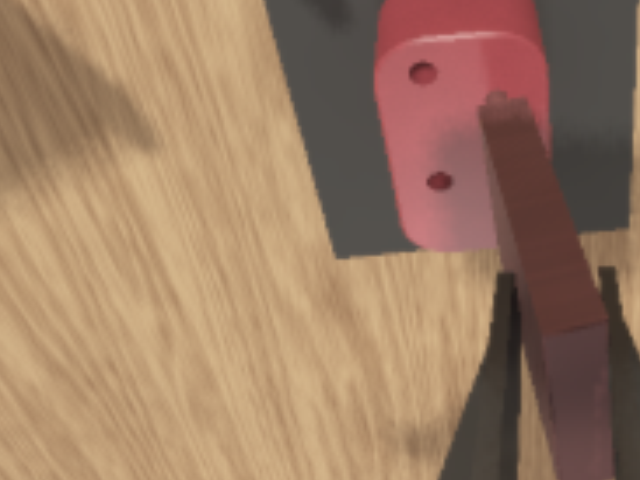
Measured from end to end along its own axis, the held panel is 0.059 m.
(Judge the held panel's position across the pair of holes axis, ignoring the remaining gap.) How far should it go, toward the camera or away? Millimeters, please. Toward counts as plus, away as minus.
+3.2 mm
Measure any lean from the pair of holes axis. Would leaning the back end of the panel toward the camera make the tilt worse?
Yes
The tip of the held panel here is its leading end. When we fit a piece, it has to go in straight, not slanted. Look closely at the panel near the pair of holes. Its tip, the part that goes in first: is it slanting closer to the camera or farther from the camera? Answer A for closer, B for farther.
B
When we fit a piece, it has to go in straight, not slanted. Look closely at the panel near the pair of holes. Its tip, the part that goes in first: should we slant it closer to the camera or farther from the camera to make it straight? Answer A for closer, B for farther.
A
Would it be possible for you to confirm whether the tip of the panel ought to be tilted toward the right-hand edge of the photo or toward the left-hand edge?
It ought to be tilted toward the right-hand edge.
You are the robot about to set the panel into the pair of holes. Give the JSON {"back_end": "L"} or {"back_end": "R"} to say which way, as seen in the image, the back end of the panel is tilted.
{"back_end": "R"}
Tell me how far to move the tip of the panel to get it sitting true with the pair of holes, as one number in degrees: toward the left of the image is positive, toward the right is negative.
-7.2°
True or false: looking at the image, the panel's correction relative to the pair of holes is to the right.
False
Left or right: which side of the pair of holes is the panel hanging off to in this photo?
right
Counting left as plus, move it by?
14.3 mm
